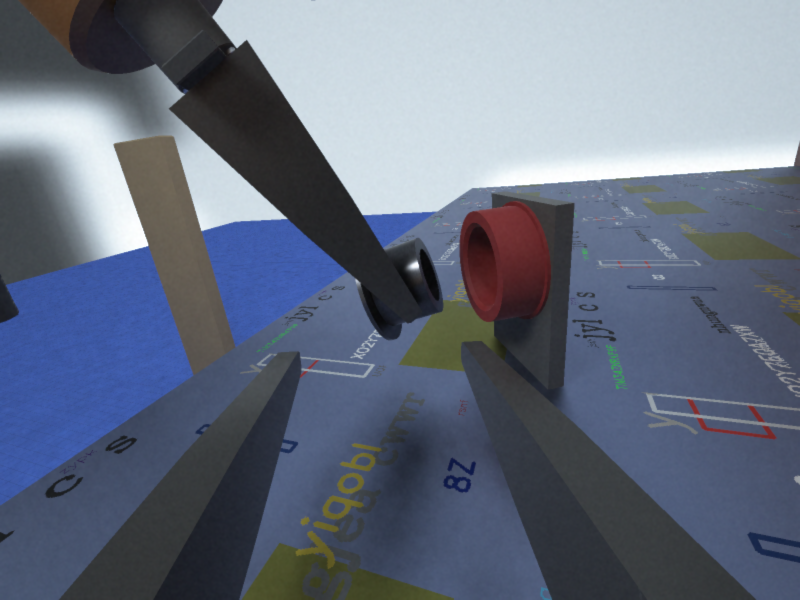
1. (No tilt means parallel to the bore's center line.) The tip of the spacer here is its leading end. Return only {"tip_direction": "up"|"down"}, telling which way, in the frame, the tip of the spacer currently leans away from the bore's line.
{"tip_direction": "up"}
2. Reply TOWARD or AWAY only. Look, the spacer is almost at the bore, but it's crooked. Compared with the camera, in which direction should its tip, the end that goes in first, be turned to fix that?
AWAY
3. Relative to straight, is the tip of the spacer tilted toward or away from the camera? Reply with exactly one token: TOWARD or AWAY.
TOWARD
